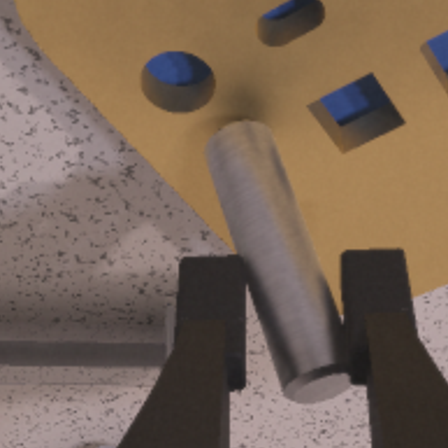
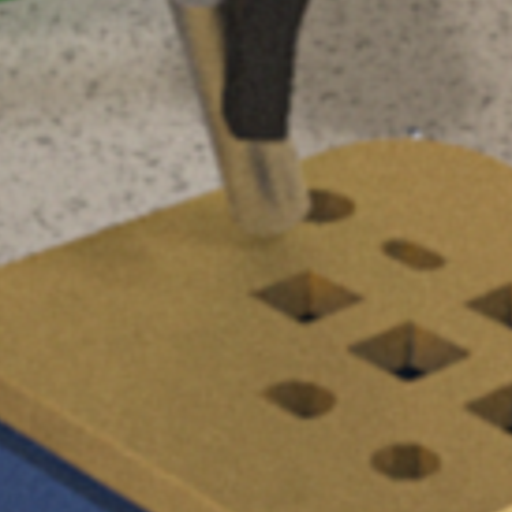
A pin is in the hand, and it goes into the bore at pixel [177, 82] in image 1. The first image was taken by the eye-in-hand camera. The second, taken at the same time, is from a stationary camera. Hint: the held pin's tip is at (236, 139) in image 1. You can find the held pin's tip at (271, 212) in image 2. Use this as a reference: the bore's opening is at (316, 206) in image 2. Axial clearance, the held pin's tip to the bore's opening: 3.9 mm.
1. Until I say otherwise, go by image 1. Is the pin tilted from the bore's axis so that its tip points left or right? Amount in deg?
17 degrees left

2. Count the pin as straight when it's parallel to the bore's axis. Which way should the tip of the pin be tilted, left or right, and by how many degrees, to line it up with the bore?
Right, 17 degrees

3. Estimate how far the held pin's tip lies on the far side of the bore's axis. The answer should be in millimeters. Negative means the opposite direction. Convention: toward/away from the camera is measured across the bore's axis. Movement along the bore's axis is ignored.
+8

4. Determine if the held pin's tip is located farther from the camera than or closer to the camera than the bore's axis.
Farther

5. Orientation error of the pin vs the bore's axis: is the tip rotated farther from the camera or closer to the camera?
Closer

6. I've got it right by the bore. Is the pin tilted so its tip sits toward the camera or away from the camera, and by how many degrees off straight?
Tip toward the camera, 13°
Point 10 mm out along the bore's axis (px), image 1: (175, 123)
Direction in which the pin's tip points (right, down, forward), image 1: [-0.30, -0.86, 0.41]
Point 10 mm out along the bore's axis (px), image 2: (316, 145)
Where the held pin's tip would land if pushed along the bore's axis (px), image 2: (271, 235)
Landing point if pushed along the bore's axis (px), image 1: (236, 124)
